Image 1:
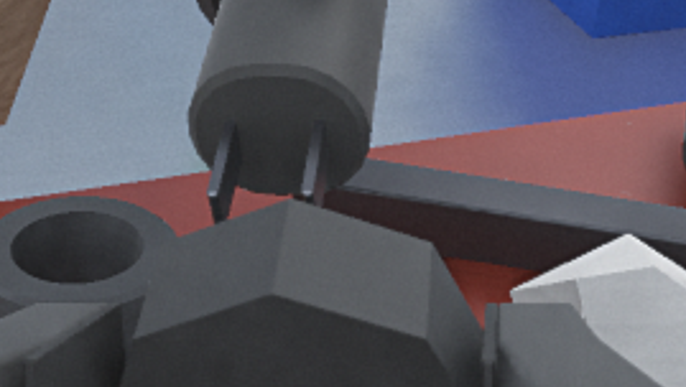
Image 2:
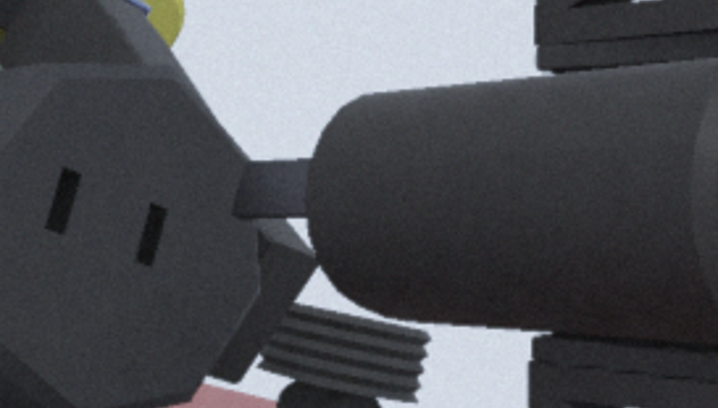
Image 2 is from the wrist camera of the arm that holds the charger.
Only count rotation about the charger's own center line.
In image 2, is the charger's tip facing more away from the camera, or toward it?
away
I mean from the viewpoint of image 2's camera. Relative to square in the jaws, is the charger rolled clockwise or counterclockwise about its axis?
clockwise
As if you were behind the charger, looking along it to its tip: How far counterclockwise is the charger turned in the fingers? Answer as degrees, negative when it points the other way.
-19
